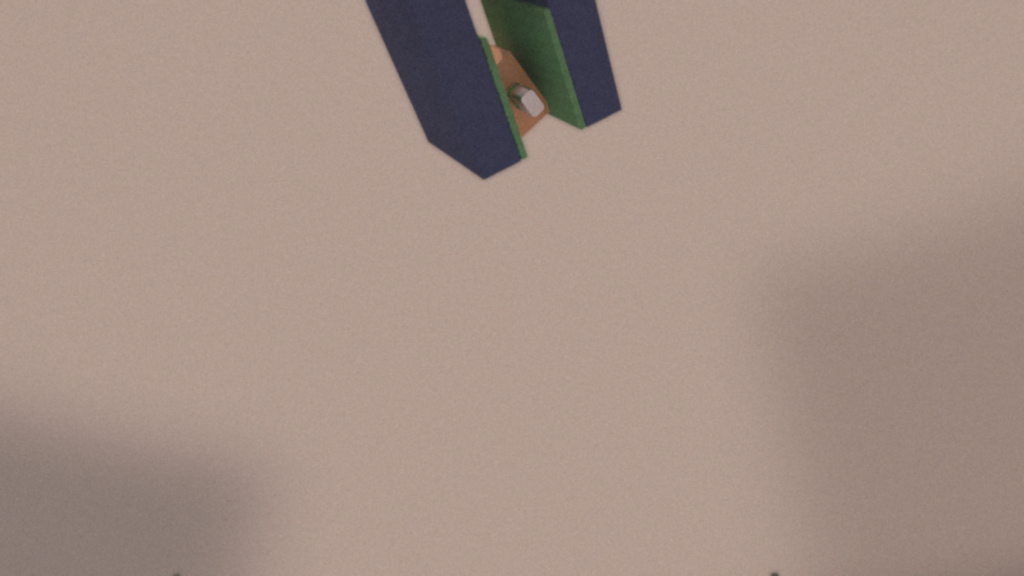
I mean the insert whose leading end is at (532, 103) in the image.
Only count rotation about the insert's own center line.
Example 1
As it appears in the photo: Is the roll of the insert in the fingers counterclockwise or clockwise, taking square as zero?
Counterclockwise
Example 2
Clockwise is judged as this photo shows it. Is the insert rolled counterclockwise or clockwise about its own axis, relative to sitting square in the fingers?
Counterclockwise
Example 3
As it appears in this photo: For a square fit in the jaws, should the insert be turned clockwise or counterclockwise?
Clockwise
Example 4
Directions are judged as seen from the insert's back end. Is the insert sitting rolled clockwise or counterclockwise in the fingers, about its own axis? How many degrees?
18 degrees clockwise
